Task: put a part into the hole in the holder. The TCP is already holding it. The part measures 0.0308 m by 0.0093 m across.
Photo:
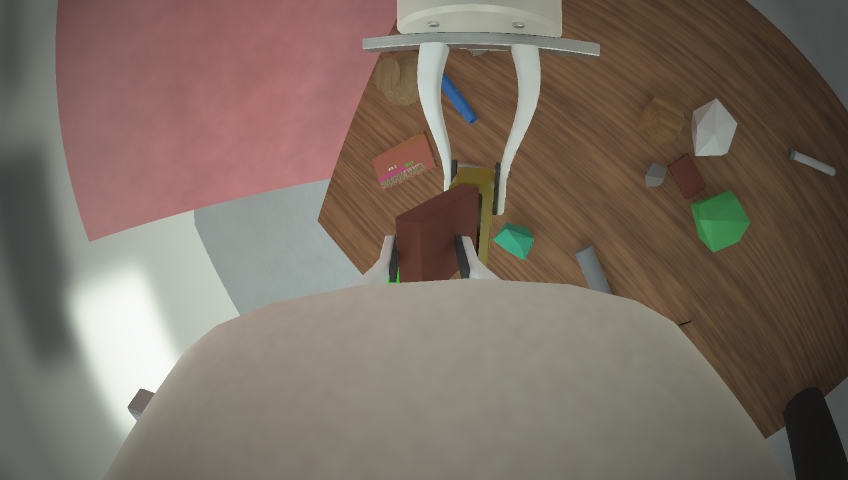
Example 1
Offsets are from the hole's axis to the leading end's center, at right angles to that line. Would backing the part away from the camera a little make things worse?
No
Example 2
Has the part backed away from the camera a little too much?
No
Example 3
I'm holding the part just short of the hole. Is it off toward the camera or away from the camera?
It's off toward the camera.
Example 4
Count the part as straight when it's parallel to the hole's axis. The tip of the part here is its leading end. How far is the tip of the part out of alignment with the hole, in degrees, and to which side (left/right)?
19 degrees, right
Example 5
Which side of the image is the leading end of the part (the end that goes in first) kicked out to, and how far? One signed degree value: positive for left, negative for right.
-19°
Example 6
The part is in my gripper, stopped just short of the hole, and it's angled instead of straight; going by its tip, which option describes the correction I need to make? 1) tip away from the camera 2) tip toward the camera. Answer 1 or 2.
1
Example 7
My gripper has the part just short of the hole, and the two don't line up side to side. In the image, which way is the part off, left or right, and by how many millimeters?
Left, 1.2 mm
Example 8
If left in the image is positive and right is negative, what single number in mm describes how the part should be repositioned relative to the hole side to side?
-1.2 mm
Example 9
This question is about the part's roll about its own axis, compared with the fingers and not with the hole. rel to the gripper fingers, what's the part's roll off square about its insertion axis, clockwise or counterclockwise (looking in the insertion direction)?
counterclockwise
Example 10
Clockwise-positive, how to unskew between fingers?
+3°
